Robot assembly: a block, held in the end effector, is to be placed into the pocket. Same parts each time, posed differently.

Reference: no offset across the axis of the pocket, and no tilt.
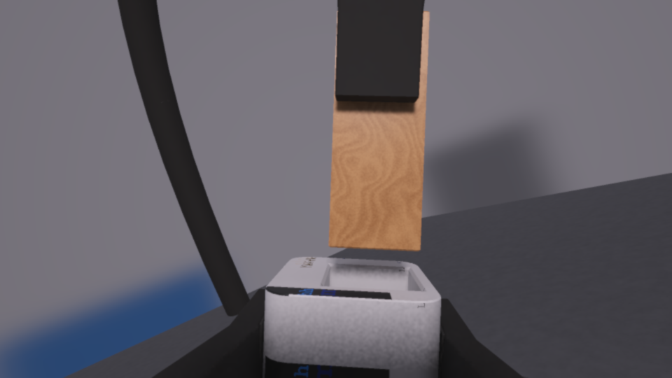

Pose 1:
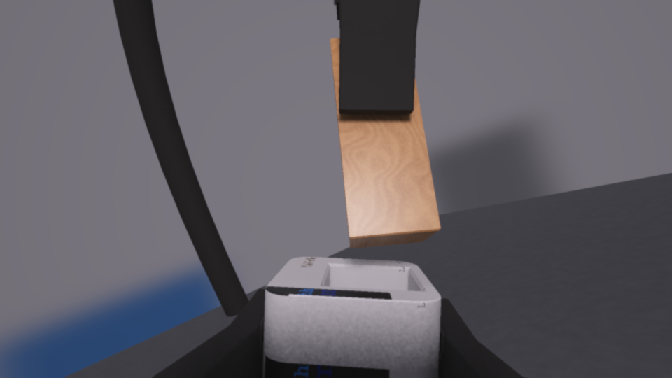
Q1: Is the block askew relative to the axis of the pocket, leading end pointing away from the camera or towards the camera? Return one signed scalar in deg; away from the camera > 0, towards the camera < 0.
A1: -15.7
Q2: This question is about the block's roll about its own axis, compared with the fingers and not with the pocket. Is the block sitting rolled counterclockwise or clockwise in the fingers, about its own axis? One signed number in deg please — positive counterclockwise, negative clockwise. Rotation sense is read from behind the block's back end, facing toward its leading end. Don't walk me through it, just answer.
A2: +1.1
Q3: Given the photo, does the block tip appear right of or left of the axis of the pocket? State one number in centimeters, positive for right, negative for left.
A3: +0.62
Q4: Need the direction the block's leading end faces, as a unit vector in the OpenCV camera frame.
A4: [0.09, 0.96, -0.27]
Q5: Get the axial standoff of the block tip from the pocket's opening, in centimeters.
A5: 1.22 cm

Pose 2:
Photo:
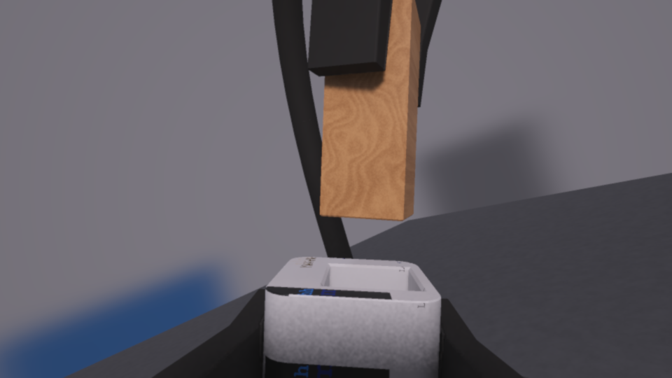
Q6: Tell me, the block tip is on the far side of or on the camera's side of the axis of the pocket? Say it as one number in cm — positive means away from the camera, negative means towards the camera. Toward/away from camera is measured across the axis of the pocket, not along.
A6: +0.57
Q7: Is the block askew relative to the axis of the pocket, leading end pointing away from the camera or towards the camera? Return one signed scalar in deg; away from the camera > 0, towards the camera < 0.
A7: 0.0
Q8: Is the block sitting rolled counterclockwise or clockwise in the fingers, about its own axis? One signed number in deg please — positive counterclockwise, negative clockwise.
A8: +10.4
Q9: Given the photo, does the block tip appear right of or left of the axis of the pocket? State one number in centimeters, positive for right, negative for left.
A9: -0.11
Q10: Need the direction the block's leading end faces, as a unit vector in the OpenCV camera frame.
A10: [-0.04, 1.00, 0.01]
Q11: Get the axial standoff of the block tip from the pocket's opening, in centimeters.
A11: 1.97 cm

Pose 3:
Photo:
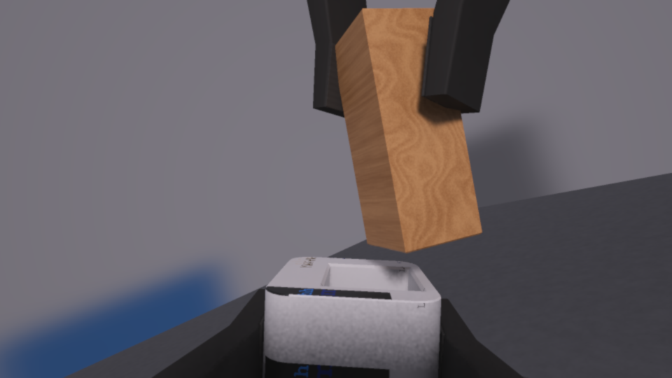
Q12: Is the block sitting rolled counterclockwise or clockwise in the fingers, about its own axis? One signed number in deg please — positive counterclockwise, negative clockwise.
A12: -26.8
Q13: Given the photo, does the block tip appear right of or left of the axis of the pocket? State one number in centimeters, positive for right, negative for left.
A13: +1.61
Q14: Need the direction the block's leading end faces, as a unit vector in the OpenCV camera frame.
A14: [0.18, 0.98, 0.00]
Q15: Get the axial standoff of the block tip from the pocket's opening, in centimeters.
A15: 1.29 cm
